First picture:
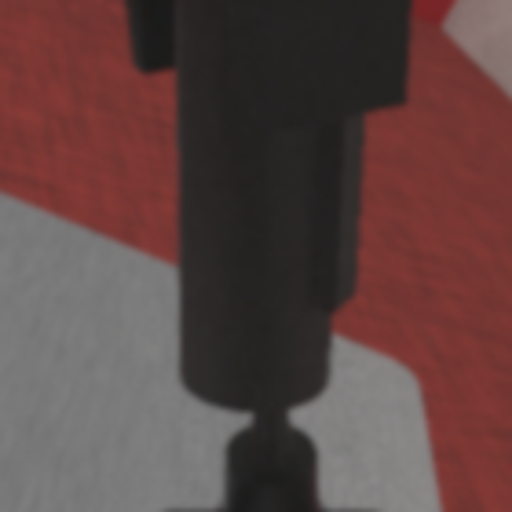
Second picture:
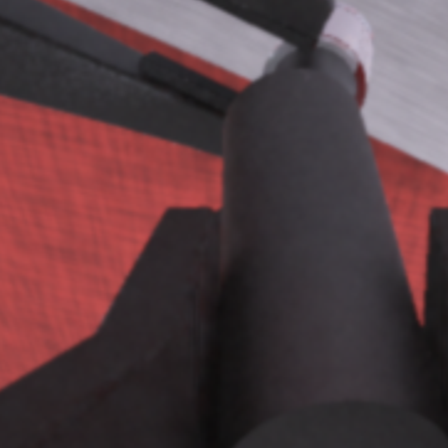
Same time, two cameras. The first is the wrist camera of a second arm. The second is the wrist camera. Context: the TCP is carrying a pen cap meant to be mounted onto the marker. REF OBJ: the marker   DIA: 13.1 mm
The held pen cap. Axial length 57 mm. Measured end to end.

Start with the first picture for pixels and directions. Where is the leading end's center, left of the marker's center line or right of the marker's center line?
left

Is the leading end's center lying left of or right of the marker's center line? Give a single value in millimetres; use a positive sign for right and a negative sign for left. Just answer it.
-1.7

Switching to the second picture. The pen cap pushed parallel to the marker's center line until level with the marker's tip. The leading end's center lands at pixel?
(298, 119)

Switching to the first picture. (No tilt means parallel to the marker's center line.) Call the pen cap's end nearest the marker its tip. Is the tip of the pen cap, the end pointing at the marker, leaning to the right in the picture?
No

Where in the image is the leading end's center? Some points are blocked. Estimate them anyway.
(255, 376)

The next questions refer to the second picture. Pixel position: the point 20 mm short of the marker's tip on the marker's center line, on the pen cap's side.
(278, 194)

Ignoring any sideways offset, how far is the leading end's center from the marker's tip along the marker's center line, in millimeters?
4.9 mm

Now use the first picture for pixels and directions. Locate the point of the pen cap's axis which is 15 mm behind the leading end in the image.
(257, 257)

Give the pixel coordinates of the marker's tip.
(270, 403)

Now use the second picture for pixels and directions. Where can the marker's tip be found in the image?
(298, 133)

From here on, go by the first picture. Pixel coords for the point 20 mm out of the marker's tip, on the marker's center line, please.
(268, 264)

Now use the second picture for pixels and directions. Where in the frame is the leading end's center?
(293, 131)

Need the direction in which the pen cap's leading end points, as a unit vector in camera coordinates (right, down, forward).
[-0.09, -0.60, 0.80]

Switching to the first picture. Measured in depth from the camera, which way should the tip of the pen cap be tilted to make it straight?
Away from the camera

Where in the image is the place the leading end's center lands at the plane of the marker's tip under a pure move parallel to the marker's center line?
(255, 408)

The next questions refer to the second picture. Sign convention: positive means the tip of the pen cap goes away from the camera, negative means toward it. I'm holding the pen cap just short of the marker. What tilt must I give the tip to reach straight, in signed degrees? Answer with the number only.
4

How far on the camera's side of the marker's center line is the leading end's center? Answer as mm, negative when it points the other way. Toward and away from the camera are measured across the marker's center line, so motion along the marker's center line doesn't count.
1.8
